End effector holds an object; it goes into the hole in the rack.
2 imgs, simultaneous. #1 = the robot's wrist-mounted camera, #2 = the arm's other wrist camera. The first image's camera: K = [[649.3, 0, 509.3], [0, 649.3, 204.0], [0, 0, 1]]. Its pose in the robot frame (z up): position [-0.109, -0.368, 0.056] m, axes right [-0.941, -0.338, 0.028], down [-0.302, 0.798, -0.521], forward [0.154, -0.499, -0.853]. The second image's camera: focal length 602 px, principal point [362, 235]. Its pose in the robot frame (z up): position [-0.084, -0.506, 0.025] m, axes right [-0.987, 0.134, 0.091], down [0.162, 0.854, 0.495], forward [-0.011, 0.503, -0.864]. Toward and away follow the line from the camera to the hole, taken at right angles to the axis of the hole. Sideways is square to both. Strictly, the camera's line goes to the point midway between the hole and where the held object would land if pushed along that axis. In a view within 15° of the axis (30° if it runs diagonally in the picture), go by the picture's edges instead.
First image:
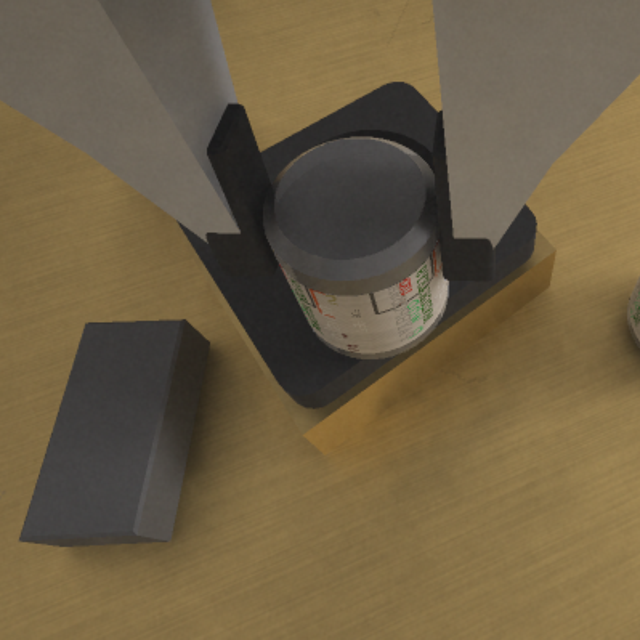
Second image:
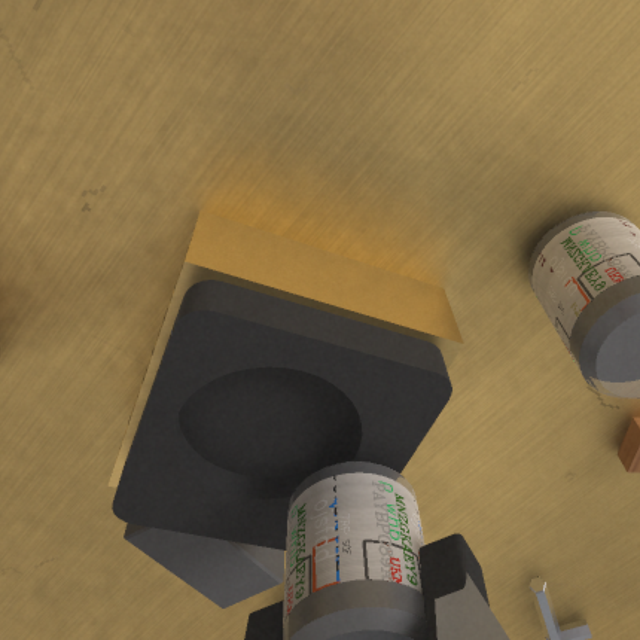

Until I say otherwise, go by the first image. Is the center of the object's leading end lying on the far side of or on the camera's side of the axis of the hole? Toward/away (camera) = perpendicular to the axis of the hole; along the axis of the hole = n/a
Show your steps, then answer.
The first image: leading end at [378, 297], hole at [363, 198]
The second image: leading end at [352, 499], hole at [269, 438]
Let g be the gap along the axis, d the offset away from the first image's camera, and s the offset to the right in the first image
s ≈ -3.0 mm
In the first image it looks -17.3 mm out along the axis: 0.55 g + 0.83 d + 0.02 s = -17.3
In the second image it looks 11.1 mm out along the axis: 0.74 g - 0.37 d - 0.55 s = 11.1
Solving: g = 1.8 mm, d = -22.0 mm
Final answer: camera's side
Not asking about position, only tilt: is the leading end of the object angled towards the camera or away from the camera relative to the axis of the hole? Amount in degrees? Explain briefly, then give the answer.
If it were straight, the object would be seen about 25° from end-on
It's seen about 28° from end-on
Its tail end leans 28 - 25 = 3° away from the camera, so its leading end points towards the camera
Final answer: towards, 3 degrees
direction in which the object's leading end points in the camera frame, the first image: [-0.04, 0.57, 0.82]
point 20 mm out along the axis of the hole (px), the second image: [263, 541]
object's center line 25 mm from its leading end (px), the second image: [361, 633]
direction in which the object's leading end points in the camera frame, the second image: [-0.07, -0.44, 0.89]
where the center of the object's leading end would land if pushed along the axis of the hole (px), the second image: [351, 491]
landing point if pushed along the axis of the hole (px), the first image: [380, 301]
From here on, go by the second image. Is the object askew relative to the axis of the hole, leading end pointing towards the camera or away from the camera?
away
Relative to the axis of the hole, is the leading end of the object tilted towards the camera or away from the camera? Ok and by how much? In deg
away, 3 degrees
